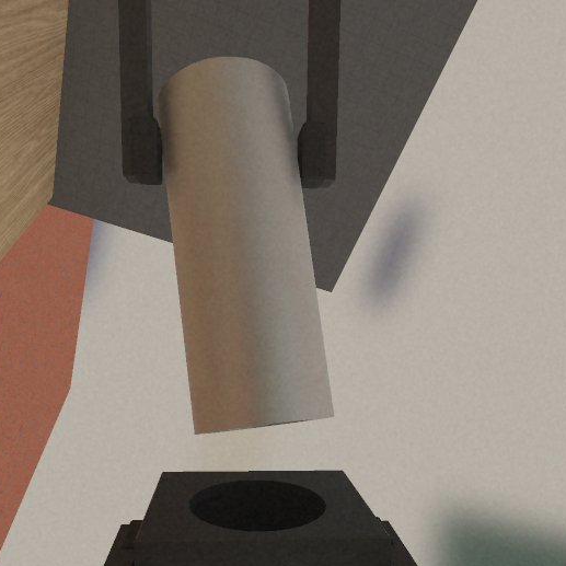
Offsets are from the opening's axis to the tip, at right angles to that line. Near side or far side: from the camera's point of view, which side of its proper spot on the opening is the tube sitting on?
Near side
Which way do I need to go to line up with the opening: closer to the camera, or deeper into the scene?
Deeper into the scene.
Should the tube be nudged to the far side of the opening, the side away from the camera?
Yes
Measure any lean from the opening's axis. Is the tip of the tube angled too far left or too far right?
Too far right
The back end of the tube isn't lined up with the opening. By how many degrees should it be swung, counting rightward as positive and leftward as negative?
+8°
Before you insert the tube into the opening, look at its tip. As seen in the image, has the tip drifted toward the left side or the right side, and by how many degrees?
The right side, 8 degrees
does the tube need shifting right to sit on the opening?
no
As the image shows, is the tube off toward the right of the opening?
Yes
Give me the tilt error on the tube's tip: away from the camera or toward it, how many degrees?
Toward the camera, 14°
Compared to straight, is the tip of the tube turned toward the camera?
Yes
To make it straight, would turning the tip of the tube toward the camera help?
No
